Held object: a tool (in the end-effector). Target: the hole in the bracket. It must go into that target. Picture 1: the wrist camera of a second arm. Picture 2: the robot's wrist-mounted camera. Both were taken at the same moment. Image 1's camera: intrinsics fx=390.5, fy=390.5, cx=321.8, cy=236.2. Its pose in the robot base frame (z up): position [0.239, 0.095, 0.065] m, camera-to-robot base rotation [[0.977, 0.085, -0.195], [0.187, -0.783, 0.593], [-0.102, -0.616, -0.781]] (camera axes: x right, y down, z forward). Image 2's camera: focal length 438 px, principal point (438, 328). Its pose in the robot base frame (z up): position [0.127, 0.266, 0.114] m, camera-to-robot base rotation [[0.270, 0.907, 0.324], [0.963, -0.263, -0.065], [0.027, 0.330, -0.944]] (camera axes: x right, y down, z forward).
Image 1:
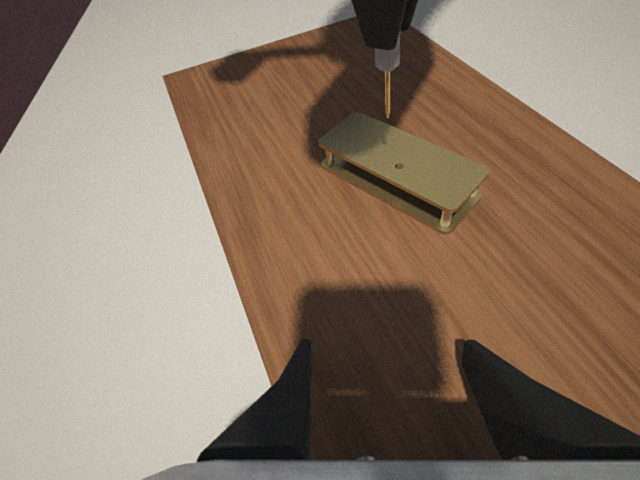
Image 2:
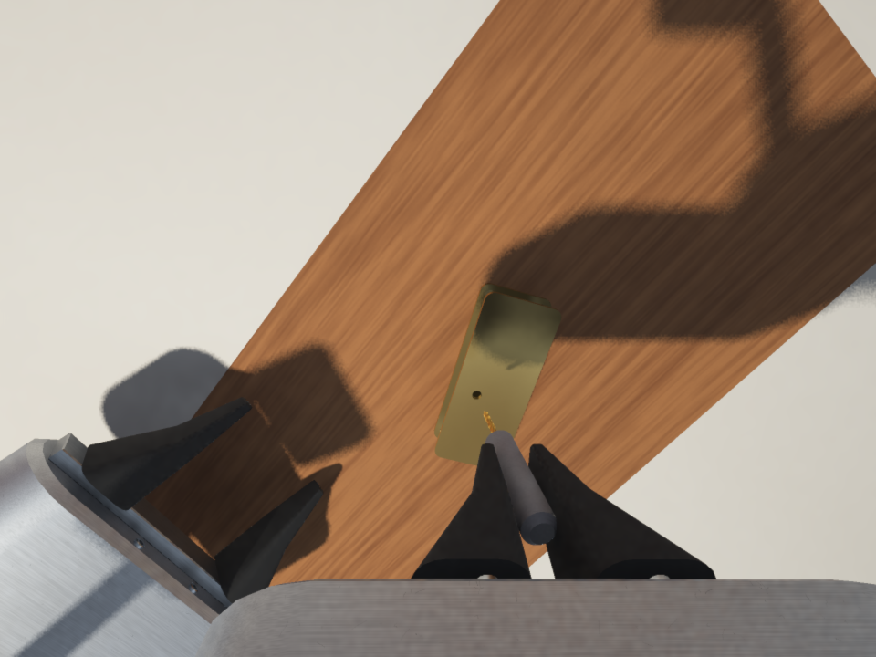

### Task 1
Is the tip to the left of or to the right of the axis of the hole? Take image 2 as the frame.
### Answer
right
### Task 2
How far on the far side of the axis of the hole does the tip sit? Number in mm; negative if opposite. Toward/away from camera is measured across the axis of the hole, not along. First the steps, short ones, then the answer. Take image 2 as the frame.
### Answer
Image 2: tip at (484, 411), hole at (476, 395)
Image 1: tip at (387, 118), hole at (399, 166)
Let g be the gap along the axis, d the offset away from image 2's camera, and s the offset to the right in image 2
s ≈ 1.6 mm
In image 2 it looks 7.5 mm out along the axis: 0.48 g + 0.88 d - 0.01 s = 7.5
In image 1 it looks 23.2 mm out along the axis: 0.75 g - 0.04 d + 0.67 s = 23.2
Solving: g = 29.1 mm, d = -7.3 mm
Final answer: -7.3
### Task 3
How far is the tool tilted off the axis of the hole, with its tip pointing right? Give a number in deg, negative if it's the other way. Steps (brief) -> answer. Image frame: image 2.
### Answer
Tip at (484, 411)
50 mm back along its center line: (516, 478)
If it were straight, that would be at (503, 488)
The difference has a component of 14.5 px right
At about 3.04 px/mm, that's 14.5 / 3.04 = 4.8 mm
Its rear end leans asin(4.8 / 50) = 6° that way, so its tip points left
Final answer: -6
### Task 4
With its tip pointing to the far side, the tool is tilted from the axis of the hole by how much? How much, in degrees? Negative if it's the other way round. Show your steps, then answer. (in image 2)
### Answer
Tip at (484, 411)
50 mm back along its center line: (516, 478)
If it were straight, that would be at (503, 488)
The difference has a component of 5.6 px to the near side
At about 2.49 px/mm, that's 5.6 / 2.49 = 2.2 mm
Its rear end leans asin(2.2 / 50) = 3° that way, so its tip points to the far side
Final answer: 3
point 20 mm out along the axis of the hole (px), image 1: (401, 136)
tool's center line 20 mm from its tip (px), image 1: (387, 79)
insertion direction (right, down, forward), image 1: [0.10, 0.62, 0.78]
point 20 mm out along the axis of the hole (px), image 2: (481, 415)
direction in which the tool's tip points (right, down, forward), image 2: [-0.11, -0.26, 0.96]
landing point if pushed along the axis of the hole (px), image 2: (476, 381)
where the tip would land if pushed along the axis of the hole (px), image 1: (386, 163)
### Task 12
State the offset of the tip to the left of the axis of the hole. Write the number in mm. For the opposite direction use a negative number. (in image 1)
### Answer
7.3
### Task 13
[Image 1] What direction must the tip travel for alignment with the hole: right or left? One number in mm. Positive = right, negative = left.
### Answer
7.3
